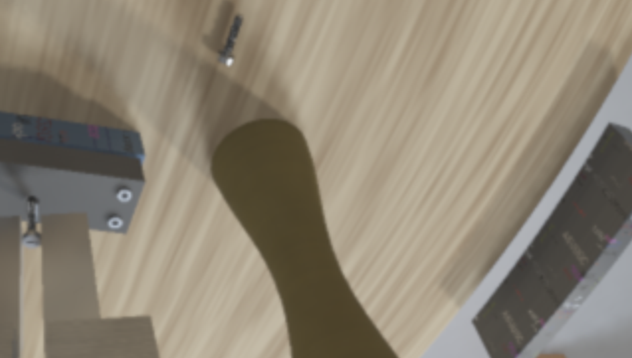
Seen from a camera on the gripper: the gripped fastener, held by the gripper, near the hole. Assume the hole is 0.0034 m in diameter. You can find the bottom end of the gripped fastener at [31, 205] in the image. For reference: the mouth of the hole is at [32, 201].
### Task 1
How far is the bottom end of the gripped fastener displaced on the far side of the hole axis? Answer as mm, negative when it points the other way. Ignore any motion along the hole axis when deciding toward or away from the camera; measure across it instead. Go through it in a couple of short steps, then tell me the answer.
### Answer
Tip at [31, 205], hole at [32, 201]
Gap along the axis ≈ 2.1 mm
Pushed straight in, it lands at [31, 201]
Its miss has a component of 0.0 px farther from the camera
Scale that way ≈ 2.4 px/mm
Offset = 0.0 / 2.4 = 0.0 mm
Answer: 0.0
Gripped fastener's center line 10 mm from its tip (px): [32, 227]
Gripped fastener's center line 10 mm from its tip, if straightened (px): [32, 227]
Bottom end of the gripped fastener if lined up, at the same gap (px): [32, 205]
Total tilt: 0°
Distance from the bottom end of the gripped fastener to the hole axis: 0.1 mm
